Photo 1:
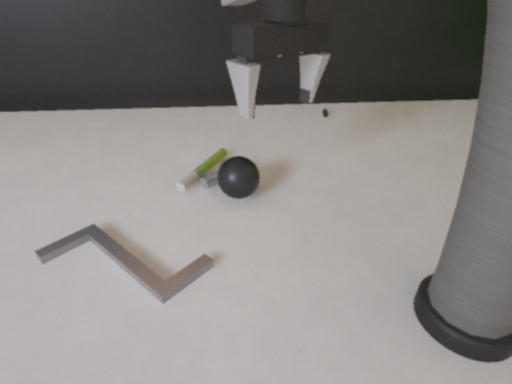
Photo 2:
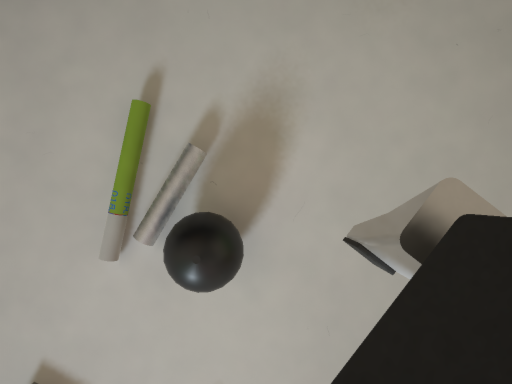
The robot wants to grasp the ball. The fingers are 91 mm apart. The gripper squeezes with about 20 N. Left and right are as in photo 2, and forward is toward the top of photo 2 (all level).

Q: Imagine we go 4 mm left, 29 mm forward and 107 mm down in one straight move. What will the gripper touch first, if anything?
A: The ball
